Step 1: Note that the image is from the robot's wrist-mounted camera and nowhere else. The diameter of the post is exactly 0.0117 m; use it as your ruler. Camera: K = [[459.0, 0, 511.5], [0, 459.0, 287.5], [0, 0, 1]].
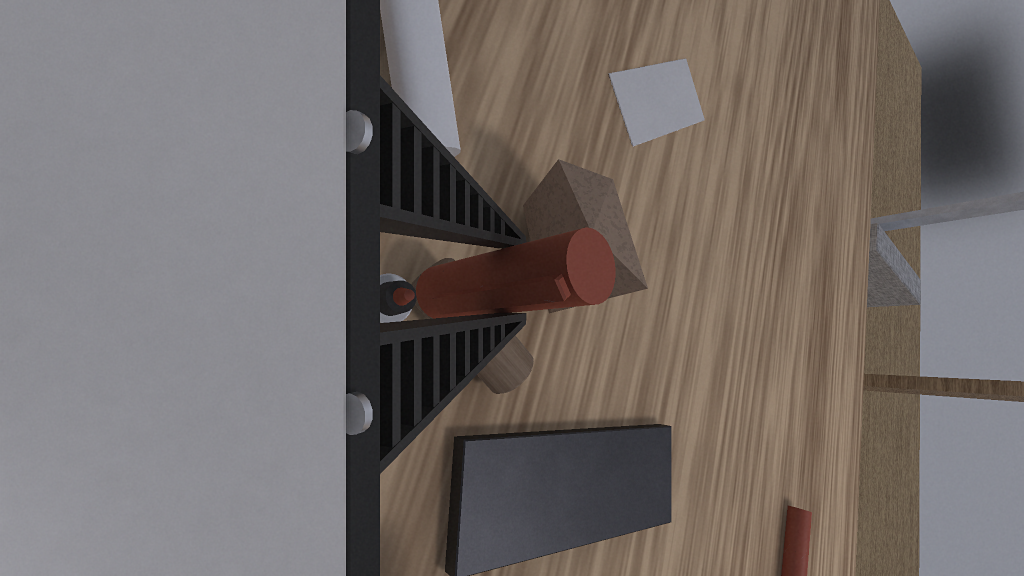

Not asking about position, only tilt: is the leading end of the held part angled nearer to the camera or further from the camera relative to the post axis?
Nearer

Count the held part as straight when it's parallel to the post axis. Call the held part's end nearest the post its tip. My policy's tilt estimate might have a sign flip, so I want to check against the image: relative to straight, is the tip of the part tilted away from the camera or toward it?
The tip is tilted toward the camera.

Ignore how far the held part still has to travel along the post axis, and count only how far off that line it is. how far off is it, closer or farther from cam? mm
farther, 3.7 mm

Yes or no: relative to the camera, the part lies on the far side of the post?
Yes

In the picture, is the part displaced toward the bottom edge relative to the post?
Yes
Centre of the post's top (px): (409, 295)
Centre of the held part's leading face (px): (439, 292)
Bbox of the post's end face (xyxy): [404, 289, 414, 300]
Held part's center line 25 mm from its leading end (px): (493, 283)
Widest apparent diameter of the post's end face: 11 px
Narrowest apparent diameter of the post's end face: 10 px
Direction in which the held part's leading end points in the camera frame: [-0.67, 0.10, 0.74]

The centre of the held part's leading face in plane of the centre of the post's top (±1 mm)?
No
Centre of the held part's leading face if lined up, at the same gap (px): (427, 291)
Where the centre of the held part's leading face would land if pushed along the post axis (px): (420, 296)
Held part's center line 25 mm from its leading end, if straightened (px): (484, 284)
